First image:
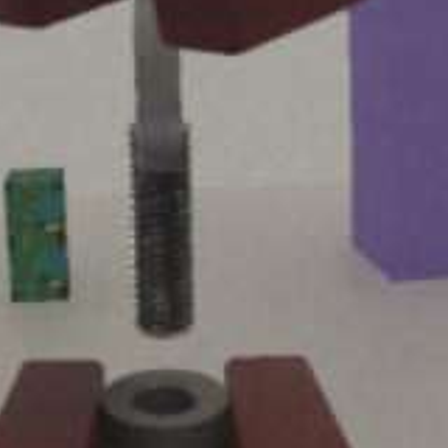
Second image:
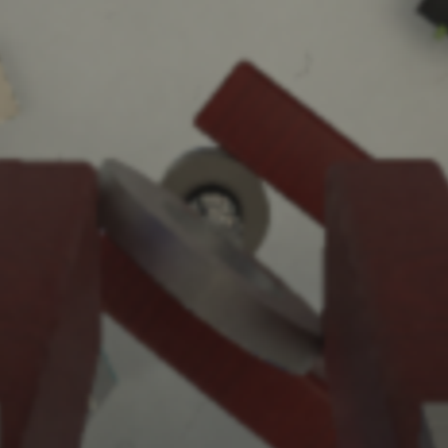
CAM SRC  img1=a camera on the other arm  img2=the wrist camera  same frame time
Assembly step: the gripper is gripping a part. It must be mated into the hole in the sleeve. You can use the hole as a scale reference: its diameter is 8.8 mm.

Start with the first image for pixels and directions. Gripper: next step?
It's lined up and straight, so slide it straight in.
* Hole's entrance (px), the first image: (164, 396)
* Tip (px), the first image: (164, 327)
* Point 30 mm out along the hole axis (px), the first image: (161, 176)
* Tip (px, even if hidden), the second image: (210, 223)
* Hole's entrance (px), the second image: (210, 215)
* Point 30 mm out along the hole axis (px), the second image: (210, 244)
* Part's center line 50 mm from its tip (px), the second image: (204, 285)
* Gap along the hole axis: 10.1 mm
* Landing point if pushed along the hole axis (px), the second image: (210, 214)
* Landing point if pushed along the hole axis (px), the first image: (164, 396)
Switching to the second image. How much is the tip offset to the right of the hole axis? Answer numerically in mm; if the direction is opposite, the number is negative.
0.0
